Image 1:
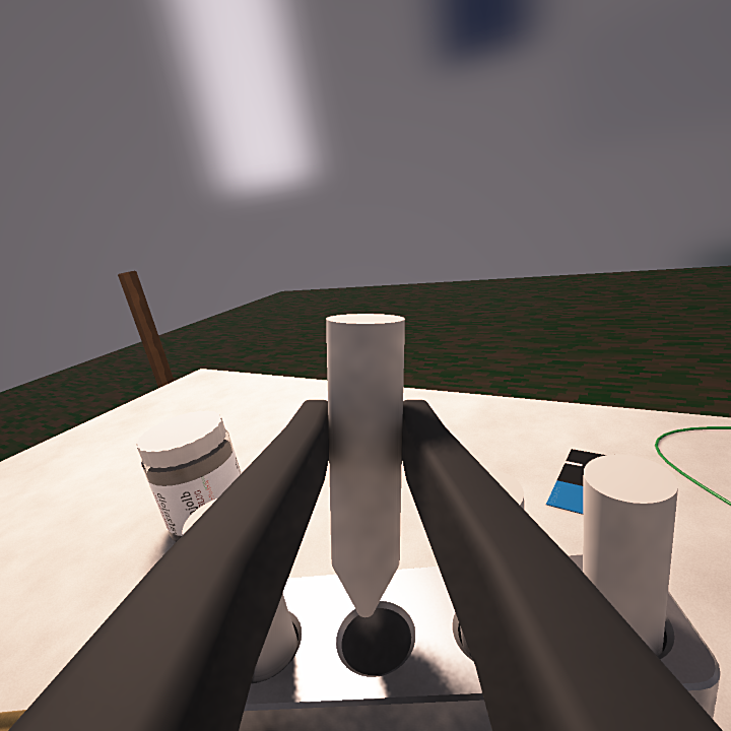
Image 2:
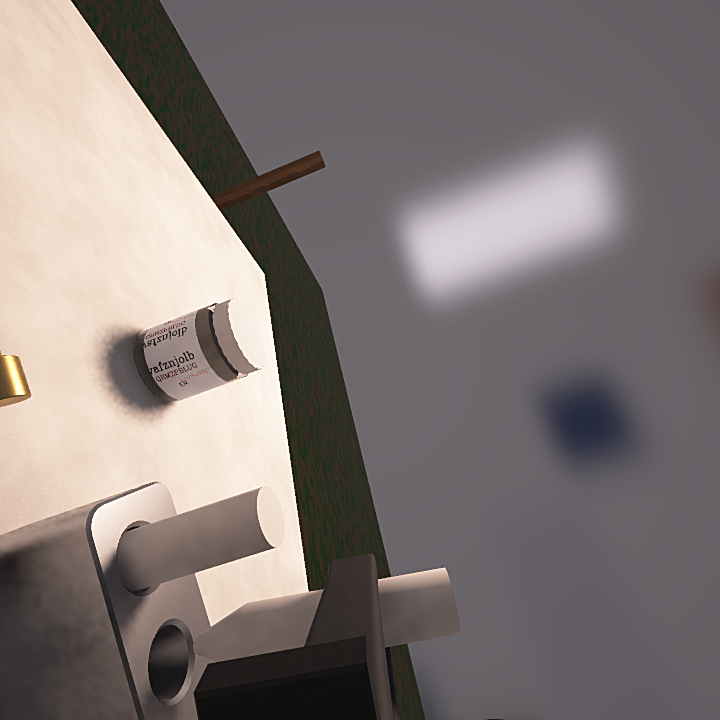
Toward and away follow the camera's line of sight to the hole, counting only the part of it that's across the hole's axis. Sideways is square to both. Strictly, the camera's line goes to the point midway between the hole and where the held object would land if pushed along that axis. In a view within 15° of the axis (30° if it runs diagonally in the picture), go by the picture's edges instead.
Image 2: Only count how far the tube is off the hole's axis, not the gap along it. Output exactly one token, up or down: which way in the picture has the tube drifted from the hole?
up
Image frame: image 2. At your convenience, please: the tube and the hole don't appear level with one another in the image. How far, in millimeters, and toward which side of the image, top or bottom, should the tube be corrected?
Toward the bottom, 2.5 mm
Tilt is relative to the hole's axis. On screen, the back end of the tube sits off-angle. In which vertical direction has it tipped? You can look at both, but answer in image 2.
Down
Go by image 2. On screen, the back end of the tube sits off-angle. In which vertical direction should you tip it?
Up
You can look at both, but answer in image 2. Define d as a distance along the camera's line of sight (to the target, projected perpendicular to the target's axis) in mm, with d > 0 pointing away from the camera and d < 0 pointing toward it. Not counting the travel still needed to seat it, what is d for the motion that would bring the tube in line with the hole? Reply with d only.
-0.8
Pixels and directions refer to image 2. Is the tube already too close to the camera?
No
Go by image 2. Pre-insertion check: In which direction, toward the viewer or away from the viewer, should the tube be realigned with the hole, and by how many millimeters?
Toward the viewer, 0.8 mm
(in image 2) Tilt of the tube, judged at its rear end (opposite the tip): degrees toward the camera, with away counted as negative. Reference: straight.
-10.5°
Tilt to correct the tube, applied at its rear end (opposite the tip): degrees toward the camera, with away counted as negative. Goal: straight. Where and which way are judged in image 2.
10.5°
